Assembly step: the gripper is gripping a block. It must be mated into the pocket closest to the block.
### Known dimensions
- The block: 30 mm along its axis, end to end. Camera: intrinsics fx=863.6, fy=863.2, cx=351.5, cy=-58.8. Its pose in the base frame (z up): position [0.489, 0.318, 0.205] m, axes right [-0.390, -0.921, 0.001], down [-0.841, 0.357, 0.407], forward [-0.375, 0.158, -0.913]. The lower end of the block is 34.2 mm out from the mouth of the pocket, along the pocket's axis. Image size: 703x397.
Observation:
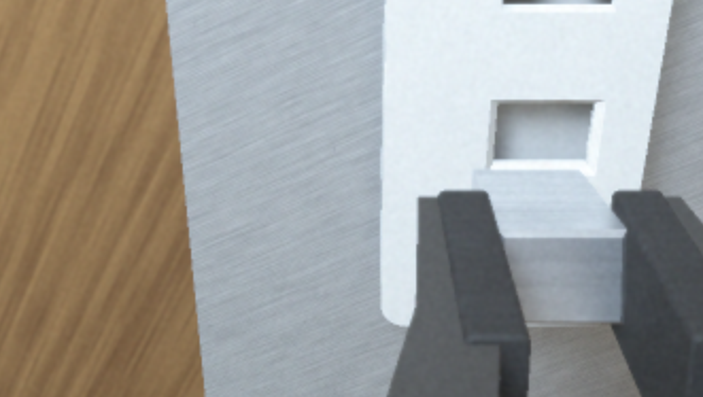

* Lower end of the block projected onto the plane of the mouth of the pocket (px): (496, 104)

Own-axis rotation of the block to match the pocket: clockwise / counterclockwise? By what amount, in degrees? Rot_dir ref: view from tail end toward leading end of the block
0°

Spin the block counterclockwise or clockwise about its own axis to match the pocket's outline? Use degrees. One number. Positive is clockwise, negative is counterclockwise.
0

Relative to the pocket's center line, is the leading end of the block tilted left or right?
Left

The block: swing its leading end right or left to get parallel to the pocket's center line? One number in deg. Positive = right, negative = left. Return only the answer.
+6

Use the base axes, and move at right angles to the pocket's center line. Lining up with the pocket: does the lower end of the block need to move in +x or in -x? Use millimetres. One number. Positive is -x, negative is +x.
+13.5
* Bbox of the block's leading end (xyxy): [475, 172, 572, 240]
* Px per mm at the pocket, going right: 4.3
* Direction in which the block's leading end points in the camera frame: [0.00, -0.08, 1.00]

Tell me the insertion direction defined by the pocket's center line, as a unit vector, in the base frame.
[0.00, 0.00, -1.00]

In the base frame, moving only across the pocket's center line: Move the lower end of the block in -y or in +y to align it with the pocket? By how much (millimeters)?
-y, 7.1 mm

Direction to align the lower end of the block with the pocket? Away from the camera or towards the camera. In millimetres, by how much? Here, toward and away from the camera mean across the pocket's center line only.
Away, 12.9 mm
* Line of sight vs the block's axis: 24°
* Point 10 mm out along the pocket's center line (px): (553, 166)
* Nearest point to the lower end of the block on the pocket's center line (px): (579, 245)

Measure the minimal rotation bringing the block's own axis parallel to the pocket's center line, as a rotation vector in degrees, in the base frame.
[-8, -18, 0]
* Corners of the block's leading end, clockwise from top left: (476, 172), (572, 172), (571, 240), (475, 240)
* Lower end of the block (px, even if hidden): (524, 206)

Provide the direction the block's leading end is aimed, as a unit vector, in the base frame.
[-0.31, 0.13, -0.94]

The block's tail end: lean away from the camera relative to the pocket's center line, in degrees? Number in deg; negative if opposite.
-19

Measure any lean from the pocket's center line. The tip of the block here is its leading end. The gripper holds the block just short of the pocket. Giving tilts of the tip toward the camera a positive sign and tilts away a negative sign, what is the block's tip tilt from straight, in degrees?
-19°
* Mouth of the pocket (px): (544, 138)
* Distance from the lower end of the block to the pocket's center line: 15.3 mm
